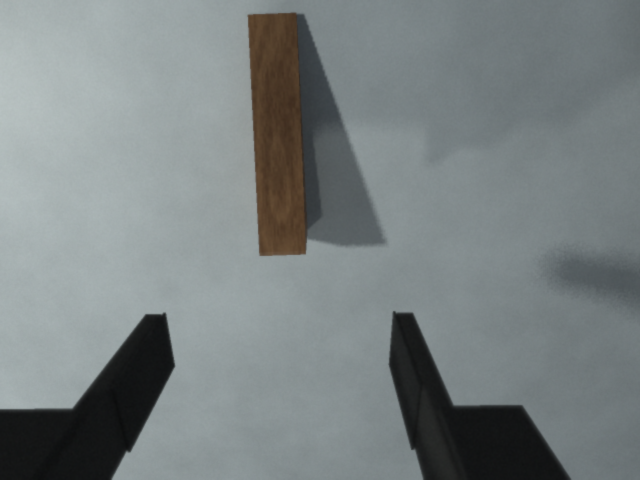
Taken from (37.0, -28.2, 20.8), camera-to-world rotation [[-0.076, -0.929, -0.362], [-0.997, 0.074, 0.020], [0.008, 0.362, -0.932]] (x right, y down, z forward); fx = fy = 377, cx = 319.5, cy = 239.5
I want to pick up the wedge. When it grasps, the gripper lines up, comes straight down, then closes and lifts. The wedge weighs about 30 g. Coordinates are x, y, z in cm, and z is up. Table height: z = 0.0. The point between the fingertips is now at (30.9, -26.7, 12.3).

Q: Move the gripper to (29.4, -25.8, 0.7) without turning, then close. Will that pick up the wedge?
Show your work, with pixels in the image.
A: Open fingertips: (234, 239) and (337, 238)
Their height above the table: 0.7 cm
Way in: clear.
The fingers overlap it by 3.0 cm from their tips.
Width at the pads: 2.2 cm
Once gripped, the pads press on it head-on.
Weight: about 30 g
Center of mass: (281, 166), 3.8 cm horizontally from the middle of where it's gripped
The pads can hold that.
Answer: Yes.
